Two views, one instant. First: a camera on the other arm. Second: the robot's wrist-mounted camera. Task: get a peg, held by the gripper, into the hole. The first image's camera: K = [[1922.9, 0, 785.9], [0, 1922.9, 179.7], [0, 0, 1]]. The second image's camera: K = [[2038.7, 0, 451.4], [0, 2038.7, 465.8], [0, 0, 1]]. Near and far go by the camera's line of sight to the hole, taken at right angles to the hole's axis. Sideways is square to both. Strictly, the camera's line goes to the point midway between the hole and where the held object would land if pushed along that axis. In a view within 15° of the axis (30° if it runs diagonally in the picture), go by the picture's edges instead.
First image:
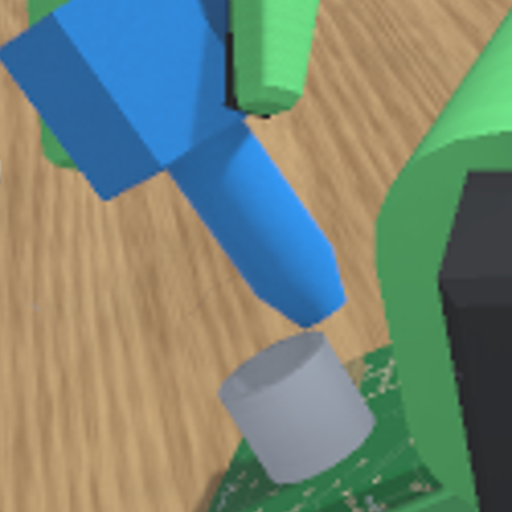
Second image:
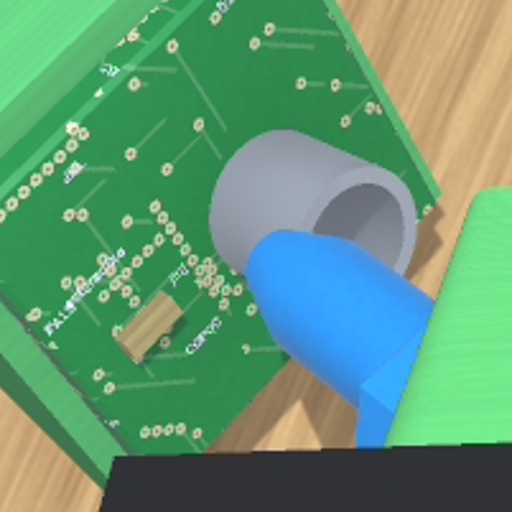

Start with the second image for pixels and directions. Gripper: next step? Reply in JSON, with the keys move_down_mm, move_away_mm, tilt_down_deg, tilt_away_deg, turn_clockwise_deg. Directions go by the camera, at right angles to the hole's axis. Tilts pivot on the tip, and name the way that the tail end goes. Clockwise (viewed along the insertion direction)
{"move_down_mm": -4.2, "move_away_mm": 8.0, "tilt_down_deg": -8, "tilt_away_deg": -4, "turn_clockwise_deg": 0}
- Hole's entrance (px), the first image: (271, 365)
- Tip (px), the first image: (324, 314)
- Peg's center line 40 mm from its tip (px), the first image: (118, 22)
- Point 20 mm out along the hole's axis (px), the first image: (178, 216)
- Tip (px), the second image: (274, 261)
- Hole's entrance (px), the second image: (356, 244)
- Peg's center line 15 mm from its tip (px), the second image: (389, 350)
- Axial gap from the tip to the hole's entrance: 0.6 mm
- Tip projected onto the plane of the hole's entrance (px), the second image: (270, 259)
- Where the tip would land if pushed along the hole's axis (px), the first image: (327, 318)
